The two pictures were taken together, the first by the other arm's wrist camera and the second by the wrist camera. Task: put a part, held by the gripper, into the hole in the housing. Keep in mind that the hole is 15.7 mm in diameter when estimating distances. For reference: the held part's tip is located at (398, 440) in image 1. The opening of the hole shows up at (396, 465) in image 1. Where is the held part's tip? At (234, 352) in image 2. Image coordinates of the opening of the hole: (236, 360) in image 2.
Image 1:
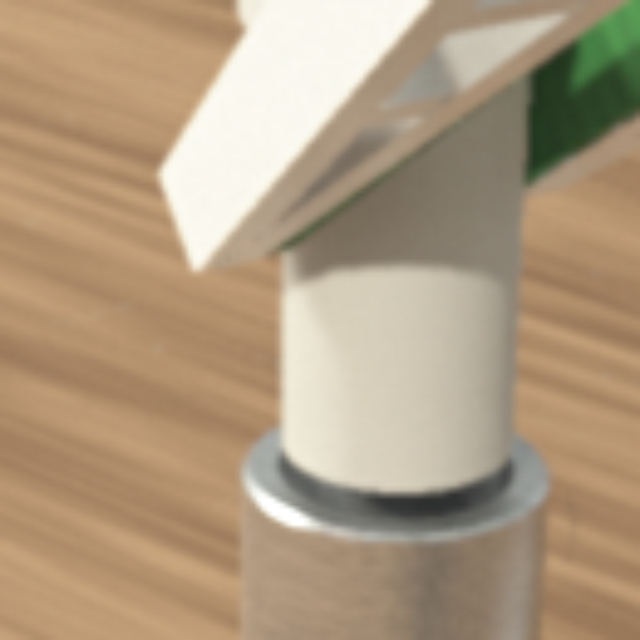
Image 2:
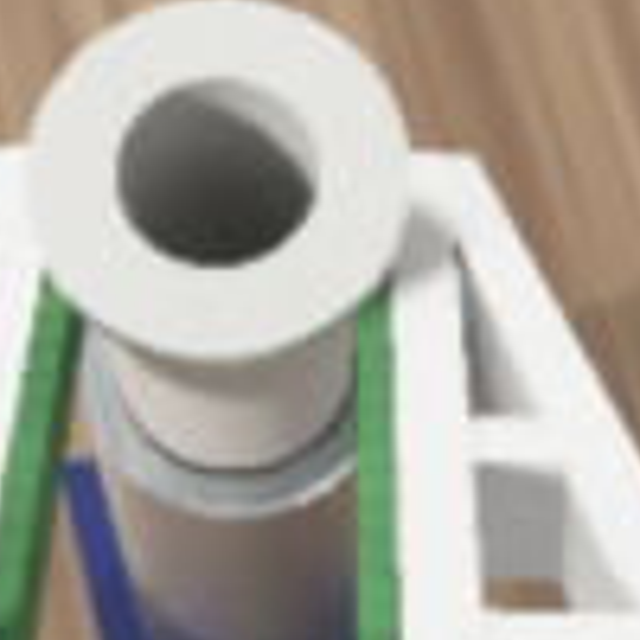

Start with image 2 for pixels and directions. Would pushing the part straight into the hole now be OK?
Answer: Yes. It's lined up and straight, so push it straight in.
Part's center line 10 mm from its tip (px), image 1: (401, 300)
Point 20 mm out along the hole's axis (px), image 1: (404, 181)
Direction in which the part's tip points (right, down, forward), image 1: [-0.05, 0.88, 0.46]
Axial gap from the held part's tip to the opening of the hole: 2 mm
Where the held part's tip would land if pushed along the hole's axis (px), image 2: (235, 361)
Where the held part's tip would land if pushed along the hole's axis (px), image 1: (397, 466)
